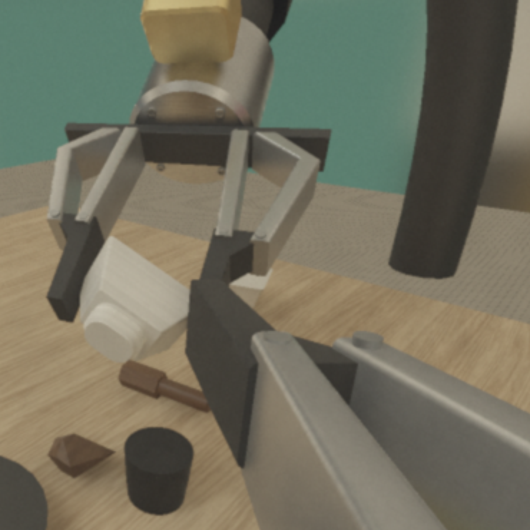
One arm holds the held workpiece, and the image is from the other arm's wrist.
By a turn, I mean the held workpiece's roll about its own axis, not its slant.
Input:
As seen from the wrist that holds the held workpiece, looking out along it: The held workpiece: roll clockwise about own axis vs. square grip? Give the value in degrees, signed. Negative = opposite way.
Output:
-31

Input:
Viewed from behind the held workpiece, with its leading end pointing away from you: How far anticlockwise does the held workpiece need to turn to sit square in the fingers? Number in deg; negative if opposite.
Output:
-31

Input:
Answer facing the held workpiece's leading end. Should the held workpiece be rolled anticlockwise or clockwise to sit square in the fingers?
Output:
Anticlockwise
